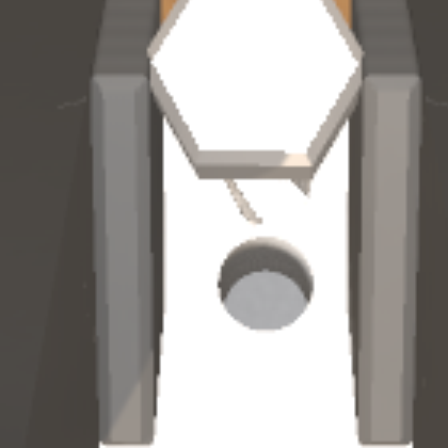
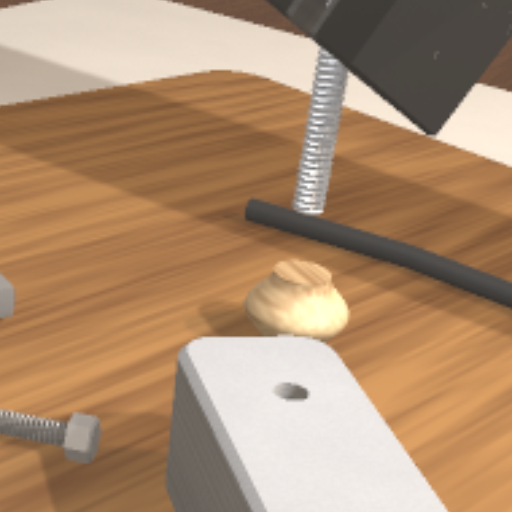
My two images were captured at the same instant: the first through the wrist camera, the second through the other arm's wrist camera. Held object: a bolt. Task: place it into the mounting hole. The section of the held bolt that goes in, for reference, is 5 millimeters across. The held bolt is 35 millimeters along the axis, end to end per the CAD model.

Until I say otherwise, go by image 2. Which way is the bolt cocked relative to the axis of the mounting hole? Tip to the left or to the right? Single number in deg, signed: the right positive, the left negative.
-1
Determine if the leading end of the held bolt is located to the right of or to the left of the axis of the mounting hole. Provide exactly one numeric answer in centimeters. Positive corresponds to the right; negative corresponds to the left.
-0.21
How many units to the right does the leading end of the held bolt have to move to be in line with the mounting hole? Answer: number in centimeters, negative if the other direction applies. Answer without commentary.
0.21
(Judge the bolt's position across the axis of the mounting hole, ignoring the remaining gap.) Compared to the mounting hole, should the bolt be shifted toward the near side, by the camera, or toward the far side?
Toward the far side, 1.0 mm.
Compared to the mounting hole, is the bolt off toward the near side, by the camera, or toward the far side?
Toward the near side, 1.0 mm.
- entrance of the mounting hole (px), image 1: [265, 283]
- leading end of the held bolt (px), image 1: [264, 180]
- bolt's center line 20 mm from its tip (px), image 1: [259, 122]
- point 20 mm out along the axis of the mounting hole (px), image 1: [266, 248]
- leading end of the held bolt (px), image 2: [307, 209]
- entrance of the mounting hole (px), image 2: [291, 391]
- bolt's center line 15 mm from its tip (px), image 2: [325, 105]
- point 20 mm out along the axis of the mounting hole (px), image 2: [310, 277]
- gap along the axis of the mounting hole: 3.08 cm
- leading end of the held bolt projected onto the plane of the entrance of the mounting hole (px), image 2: [278, 392]
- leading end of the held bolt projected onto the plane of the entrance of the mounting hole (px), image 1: [264, 248]
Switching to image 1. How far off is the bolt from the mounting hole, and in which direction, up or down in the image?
2.3 mm up
